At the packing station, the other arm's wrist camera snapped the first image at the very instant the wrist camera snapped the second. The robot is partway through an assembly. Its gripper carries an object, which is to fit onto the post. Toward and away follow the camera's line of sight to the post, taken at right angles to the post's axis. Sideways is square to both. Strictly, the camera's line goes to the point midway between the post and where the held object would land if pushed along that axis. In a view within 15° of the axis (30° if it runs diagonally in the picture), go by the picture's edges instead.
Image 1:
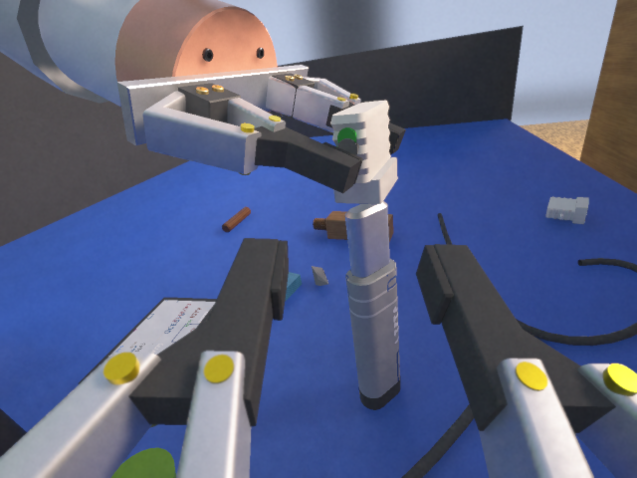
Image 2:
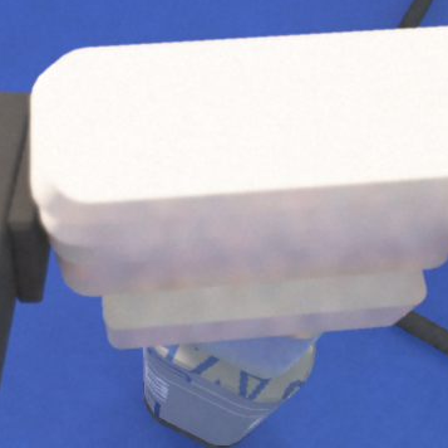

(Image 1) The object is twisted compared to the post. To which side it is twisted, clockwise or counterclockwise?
Counterclockwise
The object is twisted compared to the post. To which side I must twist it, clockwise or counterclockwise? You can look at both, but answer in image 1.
Clockwise
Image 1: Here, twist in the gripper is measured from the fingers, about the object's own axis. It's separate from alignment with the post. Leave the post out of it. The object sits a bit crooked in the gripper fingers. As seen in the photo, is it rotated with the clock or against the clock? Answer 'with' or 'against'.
against
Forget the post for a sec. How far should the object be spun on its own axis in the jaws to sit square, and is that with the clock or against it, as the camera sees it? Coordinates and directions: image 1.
6 degrees with the clock
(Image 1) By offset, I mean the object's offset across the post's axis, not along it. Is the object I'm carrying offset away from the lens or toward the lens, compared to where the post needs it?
It's offset away from the lens.
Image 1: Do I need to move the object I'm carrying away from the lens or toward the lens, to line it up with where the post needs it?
I need to move it toward the lens.
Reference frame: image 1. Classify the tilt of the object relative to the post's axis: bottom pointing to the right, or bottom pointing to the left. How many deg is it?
0°
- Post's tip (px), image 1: (366, 205)
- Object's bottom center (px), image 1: (367, 190)
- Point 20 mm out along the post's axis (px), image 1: (362, 162)
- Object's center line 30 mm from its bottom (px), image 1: (362, 121)
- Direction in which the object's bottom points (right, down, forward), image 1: [0.13, 0.89, 0.44]
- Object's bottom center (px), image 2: (244, 246)
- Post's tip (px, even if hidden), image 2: (254, 267)
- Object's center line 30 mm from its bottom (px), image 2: (282, 137)
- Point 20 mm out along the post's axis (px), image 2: (277, 213)
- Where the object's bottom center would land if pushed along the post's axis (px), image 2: (238, 262)
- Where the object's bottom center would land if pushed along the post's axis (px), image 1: (368, 204)
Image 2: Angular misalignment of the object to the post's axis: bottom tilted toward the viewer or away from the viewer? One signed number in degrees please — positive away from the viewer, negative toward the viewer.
0
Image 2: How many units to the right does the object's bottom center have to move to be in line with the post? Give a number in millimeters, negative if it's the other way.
2
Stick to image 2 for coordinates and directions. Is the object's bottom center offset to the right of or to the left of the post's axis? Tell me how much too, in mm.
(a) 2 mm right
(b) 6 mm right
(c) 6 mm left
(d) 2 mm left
d
